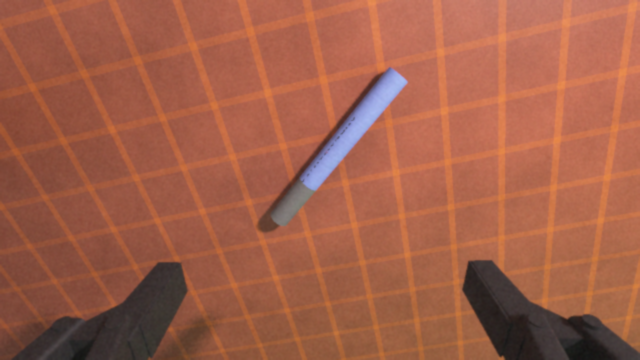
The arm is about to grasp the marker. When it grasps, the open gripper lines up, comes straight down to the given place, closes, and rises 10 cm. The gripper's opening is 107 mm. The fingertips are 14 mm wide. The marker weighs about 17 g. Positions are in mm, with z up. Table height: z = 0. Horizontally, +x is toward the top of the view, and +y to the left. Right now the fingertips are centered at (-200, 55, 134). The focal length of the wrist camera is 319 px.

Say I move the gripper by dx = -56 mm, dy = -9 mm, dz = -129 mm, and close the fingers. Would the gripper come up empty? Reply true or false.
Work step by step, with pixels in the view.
Open fingertips: (268, 224) and (398, 223)
Their height above the table: 5 mm
Way in: clear.
The fingers overlap it by 11 mm from their tips.
They only catch its edge, so the first finger pushes it aside.
Answer: true

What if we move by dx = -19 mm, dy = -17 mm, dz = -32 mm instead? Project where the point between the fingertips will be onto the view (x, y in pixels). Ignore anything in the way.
(357, 263)

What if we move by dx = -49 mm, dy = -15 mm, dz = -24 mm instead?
(352, 318)

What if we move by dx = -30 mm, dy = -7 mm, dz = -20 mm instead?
(337, 297)

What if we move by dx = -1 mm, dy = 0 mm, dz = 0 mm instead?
(324, 277)
